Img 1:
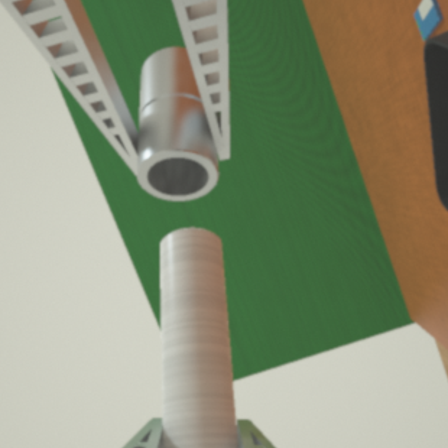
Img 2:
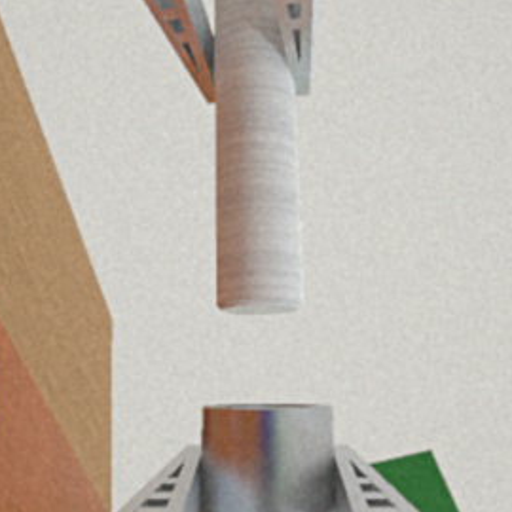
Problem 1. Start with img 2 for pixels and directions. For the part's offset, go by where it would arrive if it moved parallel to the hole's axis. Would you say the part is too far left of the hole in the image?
Yes
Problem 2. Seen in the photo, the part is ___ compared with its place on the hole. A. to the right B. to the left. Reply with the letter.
B
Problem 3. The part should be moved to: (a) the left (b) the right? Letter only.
b
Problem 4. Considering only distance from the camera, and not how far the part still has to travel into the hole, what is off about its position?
It is too far from the camera
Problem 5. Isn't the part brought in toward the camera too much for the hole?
No
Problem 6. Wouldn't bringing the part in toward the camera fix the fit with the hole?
Yes
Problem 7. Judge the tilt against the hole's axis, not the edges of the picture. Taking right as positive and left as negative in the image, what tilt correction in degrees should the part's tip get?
-2°
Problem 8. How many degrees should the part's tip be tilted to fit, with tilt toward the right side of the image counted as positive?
-2°
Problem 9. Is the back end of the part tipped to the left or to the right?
left
